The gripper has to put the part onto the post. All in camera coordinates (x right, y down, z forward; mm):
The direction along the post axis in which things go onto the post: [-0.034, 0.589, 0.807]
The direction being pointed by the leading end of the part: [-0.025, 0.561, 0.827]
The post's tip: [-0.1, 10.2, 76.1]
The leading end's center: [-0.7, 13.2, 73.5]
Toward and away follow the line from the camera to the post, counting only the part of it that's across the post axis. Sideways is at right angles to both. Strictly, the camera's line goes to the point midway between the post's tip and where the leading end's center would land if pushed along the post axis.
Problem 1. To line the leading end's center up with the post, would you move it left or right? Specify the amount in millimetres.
Right, 0.4 mm
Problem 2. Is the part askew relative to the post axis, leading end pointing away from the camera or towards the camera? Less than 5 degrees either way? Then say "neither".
neither
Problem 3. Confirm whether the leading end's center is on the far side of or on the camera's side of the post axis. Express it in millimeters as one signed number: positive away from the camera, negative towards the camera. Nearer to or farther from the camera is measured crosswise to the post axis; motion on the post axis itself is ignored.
-4.0
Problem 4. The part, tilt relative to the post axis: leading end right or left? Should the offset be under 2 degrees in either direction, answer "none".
none
